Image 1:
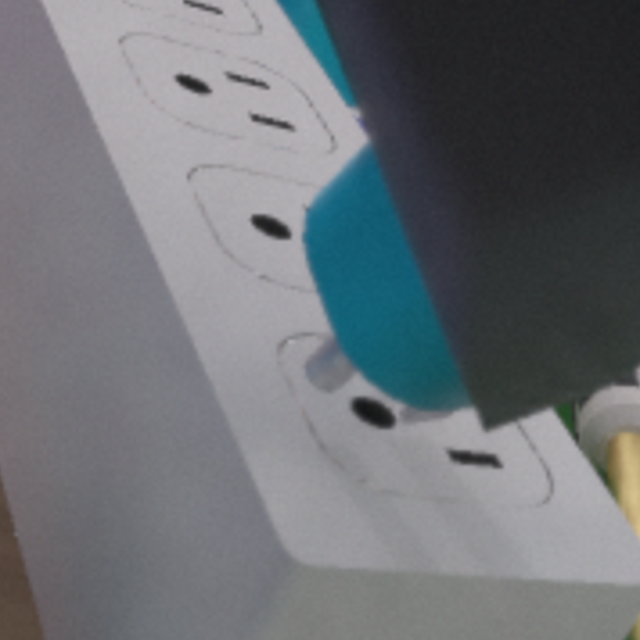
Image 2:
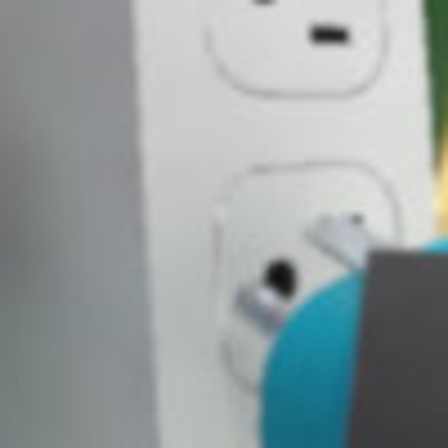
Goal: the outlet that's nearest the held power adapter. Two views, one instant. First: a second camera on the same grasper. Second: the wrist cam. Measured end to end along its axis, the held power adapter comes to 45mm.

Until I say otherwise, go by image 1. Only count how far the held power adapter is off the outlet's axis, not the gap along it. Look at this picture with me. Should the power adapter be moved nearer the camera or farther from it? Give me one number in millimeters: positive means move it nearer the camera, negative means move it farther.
-5.7 mm

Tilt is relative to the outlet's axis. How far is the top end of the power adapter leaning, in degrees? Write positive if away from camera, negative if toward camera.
-21°

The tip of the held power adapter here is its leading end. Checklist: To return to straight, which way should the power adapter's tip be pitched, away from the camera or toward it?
The tip should be pitched 21° toward the camera.

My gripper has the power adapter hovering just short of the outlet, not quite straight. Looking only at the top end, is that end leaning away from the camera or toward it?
Toward the camera.

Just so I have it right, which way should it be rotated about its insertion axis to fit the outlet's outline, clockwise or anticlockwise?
Clockwise

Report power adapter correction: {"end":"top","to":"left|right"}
{"end":"top","to":"left"}

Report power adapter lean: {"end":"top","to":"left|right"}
{"end":"top","to":"right"}

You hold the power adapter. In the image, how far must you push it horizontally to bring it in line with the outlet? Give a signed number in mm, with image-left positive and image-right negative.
-7.7 mm

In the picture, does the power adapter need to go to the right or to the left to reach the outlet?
It needs to go to the right.
